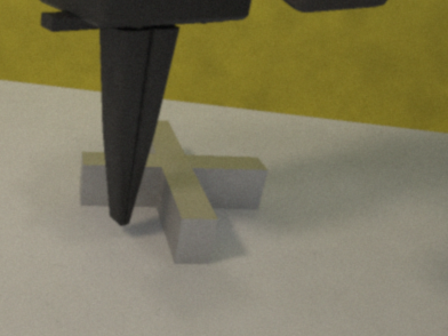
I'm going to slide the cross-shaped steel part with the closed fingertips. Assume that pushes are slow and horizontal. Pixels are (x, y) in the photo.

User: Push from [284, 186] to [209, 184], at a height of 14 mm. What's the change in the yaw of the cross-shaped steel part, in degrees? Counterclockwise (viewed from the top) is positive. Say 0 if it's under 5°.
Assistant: 0

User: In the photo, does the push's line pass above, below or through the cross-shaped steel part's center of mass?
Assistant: Through it

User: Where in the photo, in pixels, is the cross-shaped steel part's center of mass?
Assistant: [170, 180]

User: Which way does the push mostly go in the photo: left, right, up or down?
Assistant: left
